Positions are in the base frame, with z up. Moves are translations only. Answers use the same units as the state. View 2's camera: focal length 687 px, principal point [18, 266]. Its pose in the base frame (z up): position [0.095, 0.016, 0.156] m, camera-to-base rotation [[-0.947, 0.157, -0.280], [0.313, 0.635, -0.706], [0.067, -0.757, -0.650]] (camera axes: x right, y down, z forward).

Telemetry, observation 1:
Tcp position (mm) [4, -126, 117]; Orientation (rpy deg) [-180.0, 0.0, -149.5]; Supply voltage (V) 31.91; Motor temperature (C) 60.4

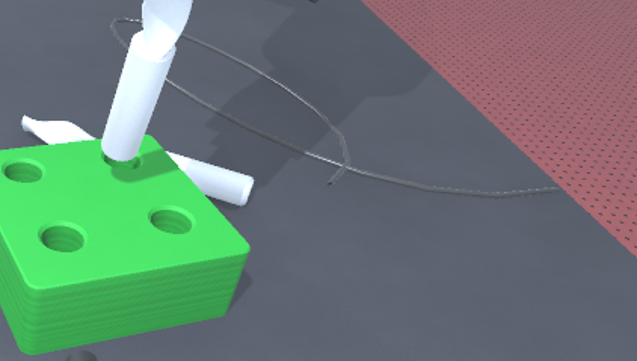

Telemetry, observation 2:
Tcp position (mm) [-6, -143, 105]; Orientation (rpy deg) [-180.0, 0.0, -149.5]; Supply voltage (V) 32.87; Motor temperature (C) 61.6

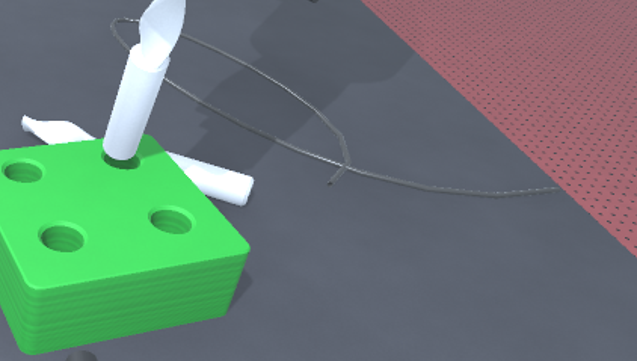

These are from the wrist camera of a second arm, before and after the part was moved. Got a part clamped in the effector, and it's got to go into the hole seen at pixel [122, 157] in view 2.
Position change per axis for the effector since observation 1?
[-10, -17, -12]
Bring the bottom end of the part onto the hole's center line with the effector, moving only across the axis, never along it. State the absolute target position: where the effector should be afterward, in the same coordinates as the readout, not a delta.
[-7, -141, 105]
